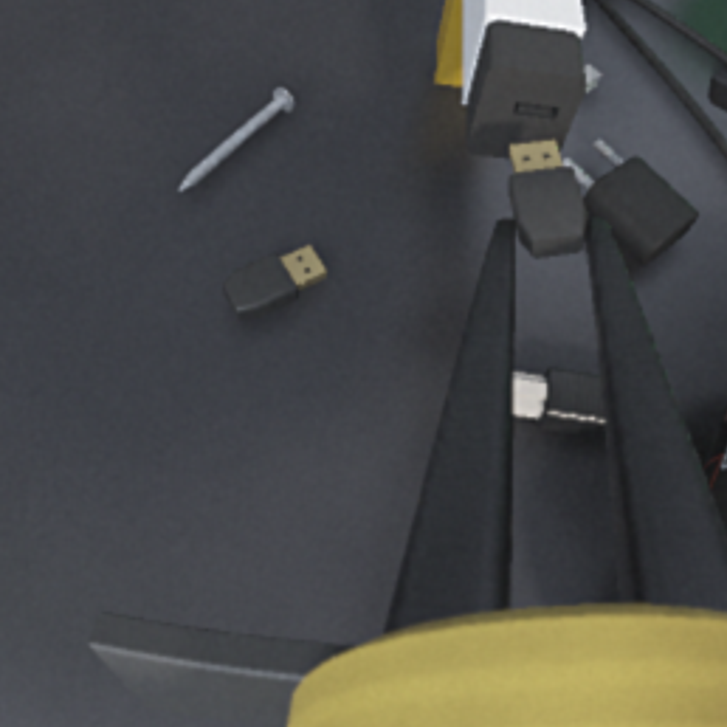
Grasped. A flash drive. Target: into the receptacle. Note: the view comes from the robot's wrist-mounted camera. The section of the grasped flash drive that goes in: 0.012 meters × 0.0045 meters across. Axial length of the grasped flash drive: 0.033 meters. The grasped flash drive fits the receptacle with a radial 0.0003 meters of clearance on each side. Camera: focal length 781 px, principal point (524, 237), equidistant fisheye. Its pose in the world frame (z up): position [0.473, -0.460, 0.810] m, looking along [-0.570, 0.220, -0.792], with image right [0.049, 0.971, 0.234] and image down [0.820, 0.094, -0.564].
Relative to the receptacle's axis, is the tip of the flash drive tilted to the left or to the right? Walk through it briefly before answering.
Tip at (532, 148)
30 mm back along its center line: (554, 235)
If it were straight, that would be at (539, 243)
The difference has a component of 15.8 px to the right
At about 4.23 px/mm, that's 15.8 / 4.23 = 3.7 mm
Its rear end leans asin(3.7 / 30) = 7° that way, so its tip points to the left
Answer: Left

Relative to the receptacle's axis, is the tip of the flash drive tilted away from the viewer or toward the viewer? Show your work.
Tip at (532, 148)
30 mm back along its center line: (554, 235)
If it were straight, that would be at (539, 243)
The difference has a component of 5.5 px toward the viewer
At about 2.4 px/mm, that's 5.5 / 2.4 = 2.3 mm
Its rear end leans asin(2.3 / 30) = 4° that way, so its tip points away from the viewer
Answer: Away

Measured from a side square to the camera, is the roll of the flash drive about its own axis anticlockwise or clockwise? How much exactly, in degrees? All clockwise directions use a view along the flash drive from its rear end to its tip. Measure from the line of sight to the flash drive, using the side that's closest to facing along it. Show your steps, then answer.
Across its tip, its midline runs from (509, 151) to (555, 145)
Square to the camera, that would run from (510, 154) to (554, 142)
So it's rolled about 10° clockwise
Answer: Clockwise, 10°

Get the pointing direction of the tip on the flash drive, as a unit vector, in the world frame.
[-0.99, -0.10, -0.11]

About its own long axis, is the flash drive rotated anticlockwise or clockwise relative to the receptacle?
Anticlockwise

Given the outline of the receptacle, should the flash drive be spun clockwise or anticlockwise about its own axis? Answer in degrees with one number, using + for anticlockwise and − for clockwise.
-14

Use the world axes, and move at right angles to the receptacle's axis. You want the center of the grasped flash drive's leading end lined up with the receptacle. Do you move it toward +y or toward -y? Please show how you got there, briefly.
Move to the right ≈ 1.7 mm, along [0.00, 0.96, 0.29]
Move away from the viewer ≈ 4.4 mm, along [0.00, 0.29, -0.96]
y: 1.7 × 0.96 + 4.4 × 0.29 = 2.9 mm
Answer: +y

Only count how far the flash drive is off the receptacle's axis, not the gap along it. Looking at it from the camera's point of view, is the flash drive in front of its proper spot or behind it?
front

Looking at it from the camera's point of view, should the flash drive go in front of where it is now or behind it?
behind

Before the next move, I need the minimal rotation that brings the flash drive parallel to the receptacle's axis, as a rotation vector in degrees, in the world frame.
[0, 6, -6]

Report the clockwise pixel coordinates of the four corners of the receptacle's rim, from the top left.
(516, 101), (560, 107), (555, 119), (512, 114)

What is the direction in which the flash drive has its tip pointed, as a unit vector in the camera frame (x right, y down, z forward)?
[-0.17, -0.76, 0.63]

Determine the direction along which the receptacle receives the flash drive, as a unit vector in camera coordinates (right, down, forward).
[-0.05, -0.82, 0.57]

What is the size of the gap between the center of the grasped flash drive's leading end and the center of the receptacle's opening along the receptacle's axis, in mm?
17.7 mm

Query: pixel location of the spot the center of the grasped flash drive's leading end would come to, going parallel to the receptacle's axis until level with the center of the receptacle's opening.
(529, 100)

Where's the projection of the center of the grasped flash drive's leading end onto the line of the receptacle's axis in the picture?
(539, 158)
